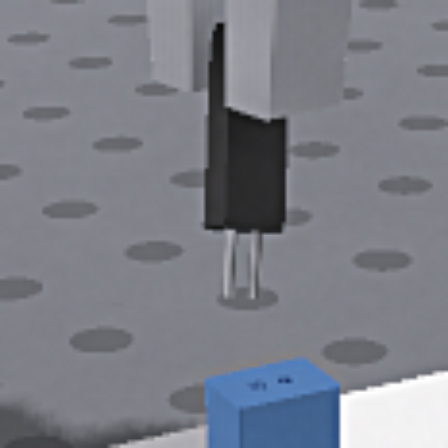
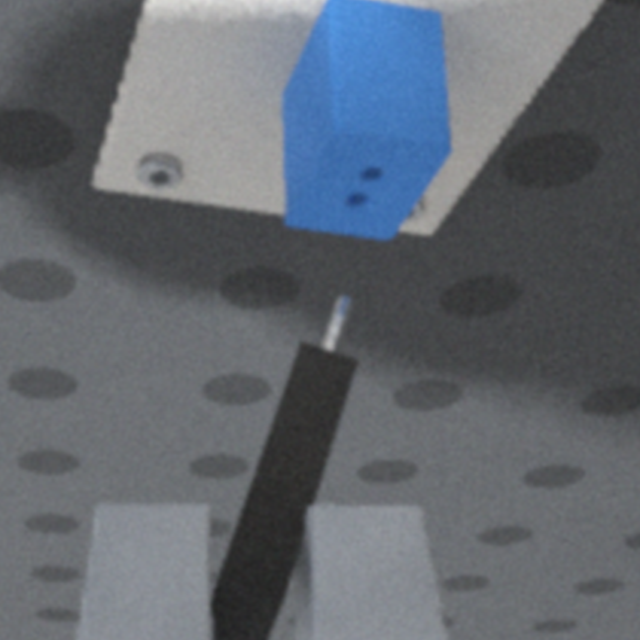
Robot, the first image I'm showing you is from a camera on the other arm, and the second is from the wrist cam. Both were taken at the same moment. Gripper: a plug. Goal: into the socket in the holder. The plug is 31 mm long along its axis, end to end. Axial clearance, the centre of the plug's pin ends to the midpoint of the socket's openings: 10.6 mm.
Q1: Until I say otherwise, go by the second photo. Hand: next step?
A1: Swing the plug's rear end 14° right and 20° farther from the camera, pivoting on its tip. Twist it 7° clockwise, as seen from its rear end. Move the plug 3 mm right and 2 mm closer to the camera. Then slide it straight in.

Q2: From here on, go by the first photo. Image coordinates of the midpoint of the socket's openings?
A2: (272, 382)

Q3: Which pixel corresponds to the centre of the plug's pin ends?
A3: (241, 298)

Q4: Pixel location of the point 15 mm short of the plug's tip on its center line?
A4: (246, 166)

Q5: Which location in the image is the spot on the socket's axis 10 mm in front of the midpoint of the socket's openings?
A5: (270, 302)

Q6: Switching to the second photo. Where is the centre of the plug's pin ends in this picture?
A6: (339, 319)

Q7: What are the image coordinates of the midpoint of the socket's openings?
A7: (365, 188)

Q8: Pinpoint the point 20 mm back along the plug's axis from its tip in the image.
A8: (278, 502)

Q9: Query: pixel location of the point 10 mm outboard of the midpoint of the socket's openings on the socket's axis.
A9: (370, 297)

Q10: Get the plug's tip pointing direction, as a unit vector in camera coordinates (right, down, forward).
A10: [0.29, -0.76, 0.59]

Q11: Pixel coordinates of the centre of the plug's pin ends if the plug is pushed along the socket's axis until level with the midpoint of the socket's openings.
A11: (334, 206)

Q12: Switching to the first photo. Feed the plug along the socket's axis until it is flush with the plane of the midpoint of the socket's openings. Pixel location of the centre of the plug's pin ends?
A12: (243, 382)
